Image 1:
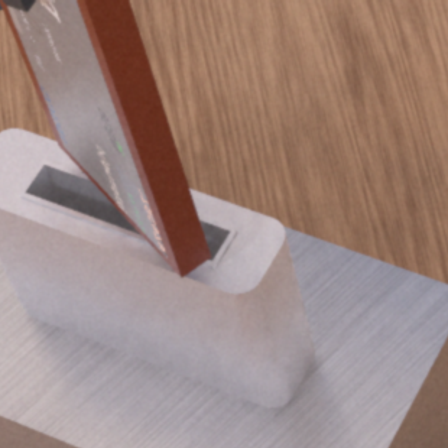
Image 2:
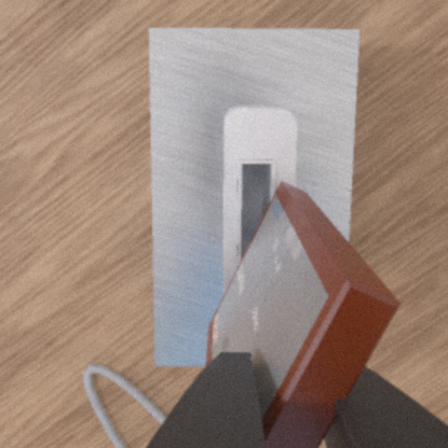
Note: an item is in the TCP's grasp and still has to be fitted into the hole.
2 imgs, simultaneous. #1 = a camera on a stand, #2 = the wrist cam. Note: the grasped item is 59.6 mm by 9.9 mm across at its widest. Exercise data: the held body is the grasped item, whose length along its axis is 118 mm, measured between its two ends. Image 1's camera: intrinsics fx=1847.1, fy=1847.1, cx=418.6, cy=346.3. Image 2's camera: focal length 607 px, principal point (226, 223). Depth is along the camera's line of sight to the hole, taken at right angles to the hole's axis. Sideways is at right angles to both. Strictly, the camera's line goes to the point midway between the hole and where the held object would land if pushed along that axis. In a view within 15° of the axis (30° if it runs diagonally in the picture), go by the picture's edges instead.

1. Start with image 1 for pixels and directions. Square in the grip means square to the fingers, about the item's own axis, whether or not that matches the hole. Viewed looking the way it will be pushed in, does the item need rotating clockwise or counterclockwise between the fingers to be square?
counterclockwise
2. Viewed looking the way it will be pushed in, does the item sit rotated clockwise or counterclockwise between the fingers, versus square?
clockwise
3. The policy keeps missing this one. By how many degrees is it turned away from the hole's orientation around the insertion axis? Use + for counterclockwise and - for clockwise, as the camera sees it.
-25°
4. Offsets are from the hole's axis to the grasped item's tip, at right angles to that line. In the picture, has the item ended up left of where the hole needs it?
No
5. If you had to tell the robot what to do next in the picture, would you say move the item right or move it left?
I'd say move it left.
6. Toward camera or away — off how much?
2.8 mm toward the camera.
